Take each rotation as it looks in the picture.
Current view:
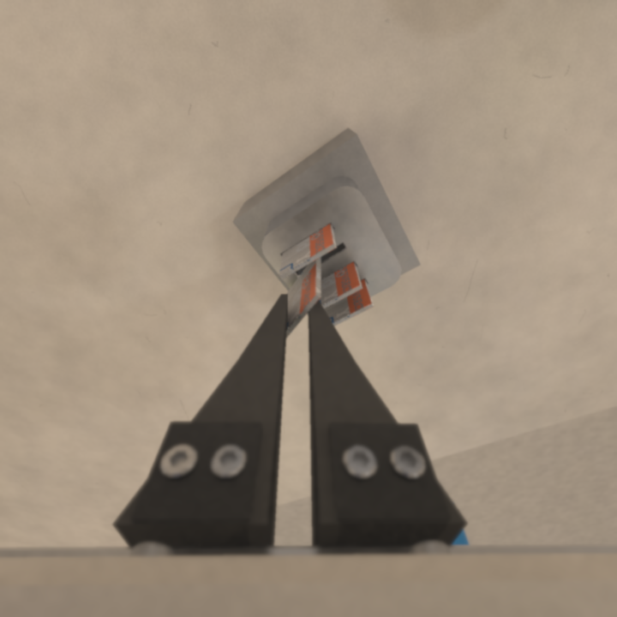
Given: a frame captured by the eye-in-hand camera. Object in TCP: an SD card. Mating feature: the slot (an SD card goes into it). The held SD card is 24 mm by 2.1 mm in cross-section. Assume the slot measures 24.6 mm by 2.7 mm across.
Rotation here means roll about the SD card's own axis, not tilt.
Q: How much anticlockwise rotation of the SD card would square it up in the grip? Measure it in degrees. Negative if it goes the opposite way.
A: +31
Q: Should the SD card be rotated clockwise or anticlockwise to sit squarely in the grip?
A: Anticlockwise
